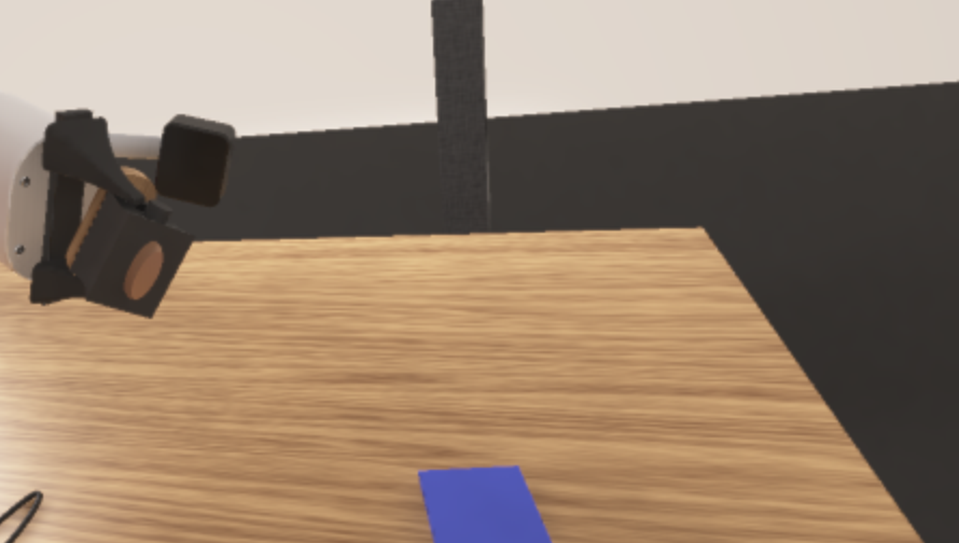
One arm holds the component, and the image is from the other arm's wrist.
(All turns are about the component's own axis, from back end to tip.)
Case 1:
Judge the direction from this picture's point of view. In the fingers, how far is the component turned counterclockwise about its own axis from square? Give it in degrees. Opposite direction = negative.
-20.0
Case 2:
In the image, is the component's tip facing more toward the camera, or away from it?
Toward
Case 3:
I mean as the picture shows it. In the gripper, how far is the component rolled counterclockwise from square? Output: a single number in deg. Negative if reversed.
-20.0
